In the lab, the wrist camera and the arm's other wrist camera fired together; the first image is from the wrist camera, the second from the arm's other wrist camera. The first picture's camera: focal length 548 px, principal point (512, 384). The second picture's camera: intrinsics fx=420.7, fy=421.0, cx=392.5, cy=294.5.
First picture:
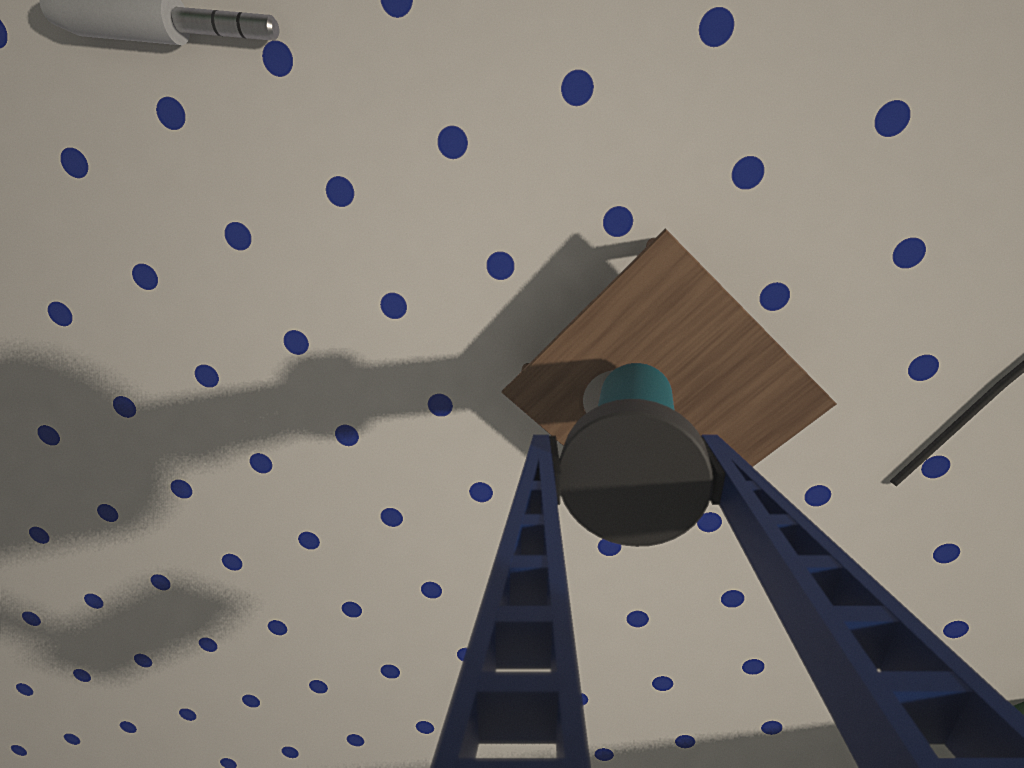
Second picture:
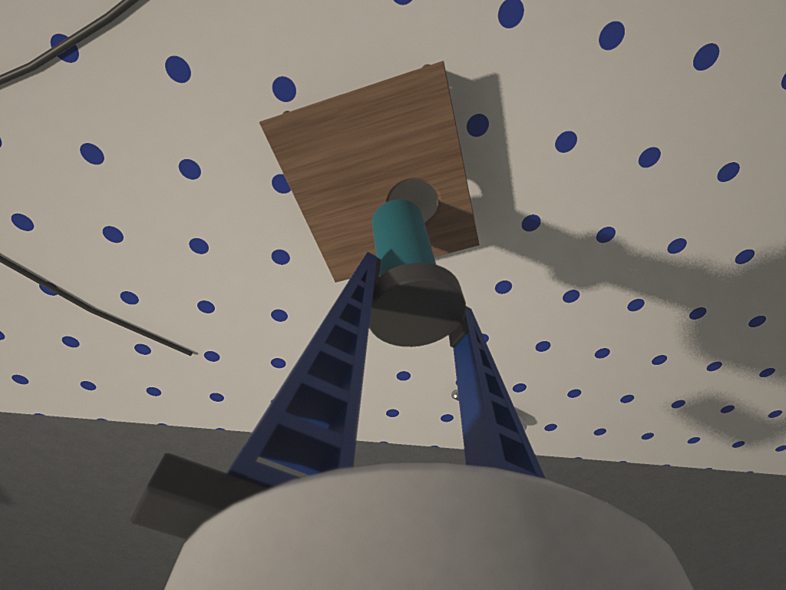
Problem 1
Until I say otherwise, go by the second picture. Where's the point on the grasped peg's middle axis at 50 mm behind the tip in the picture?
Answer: (414, 305)
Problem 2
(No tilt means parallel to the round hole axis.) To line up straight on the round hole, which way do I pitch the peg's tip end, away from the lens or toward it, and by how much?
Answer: Away from the lens, 7.2°
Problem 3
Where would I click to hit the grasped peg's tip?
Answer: (397, 219)
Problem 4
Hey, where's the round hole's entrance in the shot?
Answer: (413, 204)
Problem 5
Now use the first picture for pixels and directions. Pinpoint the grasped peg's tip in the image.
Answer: (636, 394)
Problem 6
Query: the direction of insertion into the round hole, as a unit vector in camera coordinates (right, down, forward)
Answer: [0.09, -0.39, 0.92]
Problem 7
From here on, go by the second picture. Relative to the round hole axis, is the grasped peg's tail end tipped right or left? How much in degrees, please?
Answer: Right, 4.2 degrees
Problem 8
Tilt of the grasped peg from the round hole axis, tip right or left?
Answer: Left
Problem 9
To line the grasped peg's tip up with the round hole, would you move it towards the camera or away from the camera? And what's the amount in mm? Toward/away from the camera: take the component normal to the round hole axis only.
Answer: Towards, 2.1 mm
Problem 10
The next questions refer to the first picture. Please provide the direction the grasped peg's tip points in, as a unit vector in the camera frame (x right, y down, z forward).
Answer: [0.22, -0.33, 0.92]
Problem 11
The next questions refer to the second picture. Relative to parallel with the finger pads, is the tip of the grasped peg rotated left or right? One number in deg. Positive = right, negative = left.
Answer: -12.8
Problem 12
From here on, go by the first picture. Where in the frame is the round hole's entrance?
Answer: (616, 402)
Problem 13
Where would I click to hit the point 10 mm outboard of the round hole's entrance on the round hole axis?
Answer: (619, 415)
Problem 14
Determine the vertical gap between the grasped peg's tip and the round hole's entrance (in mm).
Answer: 8.0 mm
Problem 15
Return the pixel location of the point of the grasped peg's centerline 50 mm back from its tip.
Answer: (632, 472)
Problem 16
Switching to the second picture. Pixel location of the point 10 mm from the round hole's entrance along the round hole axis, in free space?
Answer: (415, 215)
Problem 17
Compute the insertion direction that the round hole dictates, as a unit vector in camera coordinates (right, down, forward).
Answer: [-0.03, -0.62, 0.78]
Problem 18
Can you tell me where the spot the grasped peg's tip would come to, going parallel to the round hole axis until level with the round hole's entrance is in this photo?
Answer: (396, 210)
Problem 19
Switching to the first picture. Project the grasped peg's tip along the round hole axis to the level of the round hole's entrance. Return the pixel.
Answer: (633, 384)
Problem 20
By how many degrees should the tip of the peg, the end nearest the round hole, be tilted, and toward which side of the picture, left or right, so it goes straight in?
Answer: 6.5° to the left
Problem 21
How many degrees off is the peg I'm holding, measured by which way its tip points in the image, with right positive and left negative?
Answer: 6.5°
